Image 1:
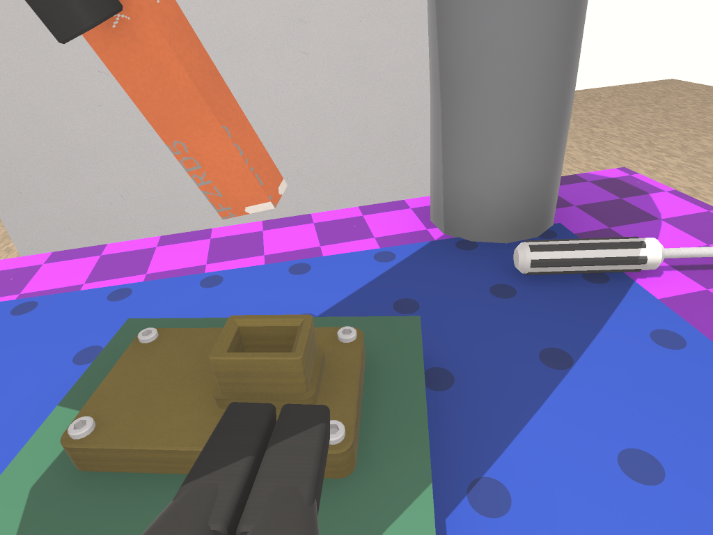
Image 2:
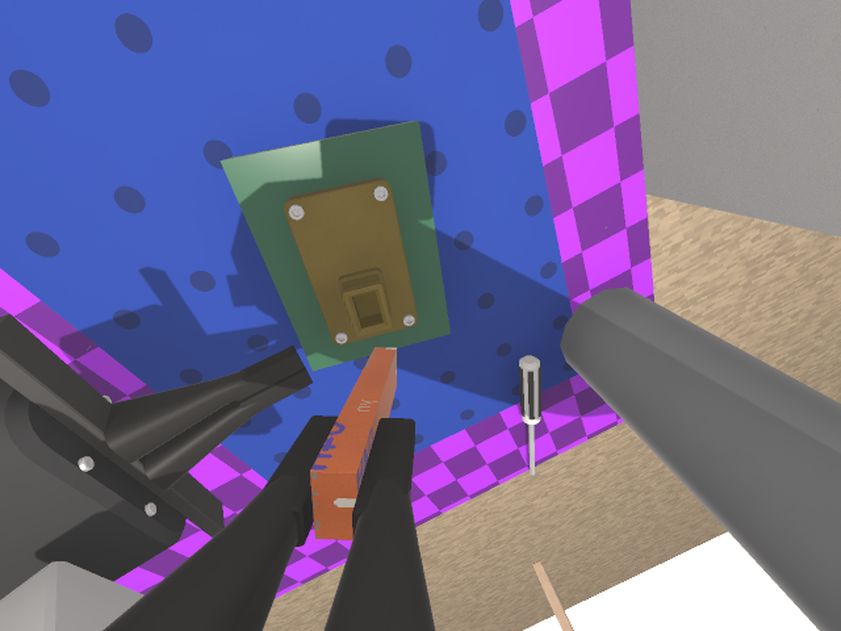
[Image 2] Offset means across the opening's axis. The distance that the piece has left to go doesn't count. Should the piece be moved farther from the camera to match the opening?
No

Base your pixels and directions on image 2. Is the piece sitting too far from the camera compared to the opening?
Yes

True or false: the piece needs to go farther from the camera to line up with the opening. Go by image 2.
False

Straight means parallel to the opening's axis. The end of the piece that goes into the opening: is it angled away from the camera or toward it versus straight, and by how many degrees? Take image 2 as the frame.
Away from the camera, 18°

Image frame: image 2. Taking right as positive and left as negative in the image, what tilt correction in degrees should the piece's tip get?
-12°

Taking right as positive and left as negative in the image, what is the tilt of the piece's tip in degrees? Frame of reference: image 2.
12°

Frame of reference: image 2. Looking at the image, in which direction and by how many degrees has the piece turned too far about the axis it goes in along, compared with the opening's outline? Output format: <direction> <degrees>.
clockwise 12

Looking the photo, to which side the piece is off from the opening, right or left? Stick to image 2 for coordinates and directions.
Right

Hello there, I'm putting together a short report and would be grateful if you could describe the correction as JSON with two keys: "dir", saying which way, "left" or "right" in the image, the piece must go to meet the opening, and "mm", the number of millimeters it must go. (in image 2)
{"dir": "left", "mm": 3.1}

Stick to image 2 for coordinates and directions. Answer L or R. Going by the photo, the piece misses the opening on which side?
R
